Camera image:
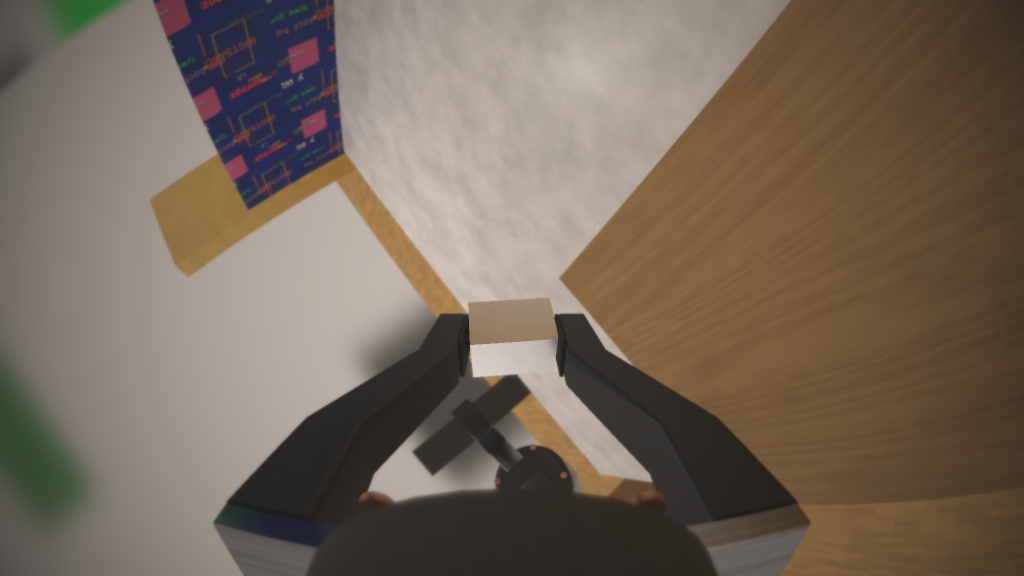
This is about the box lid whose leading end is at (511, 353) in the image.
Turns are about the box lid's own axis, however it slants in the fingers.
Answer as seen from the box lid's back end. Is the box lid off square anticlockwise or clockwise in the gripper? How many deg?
6° anticlockwise
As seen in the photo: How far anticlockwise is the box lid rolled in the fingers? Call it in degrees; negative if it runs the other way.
6
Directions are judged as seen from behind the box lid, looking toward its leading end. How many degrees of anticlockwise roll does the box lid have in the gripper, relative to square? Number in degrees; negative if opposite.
6
